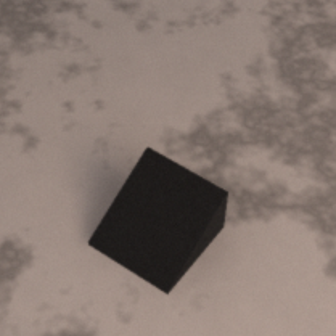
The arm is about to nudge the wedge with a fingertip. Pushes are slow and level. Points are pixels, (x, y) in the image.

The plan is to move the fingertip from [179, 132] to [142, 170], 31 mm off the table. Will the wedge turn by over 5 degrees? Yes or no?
Yes
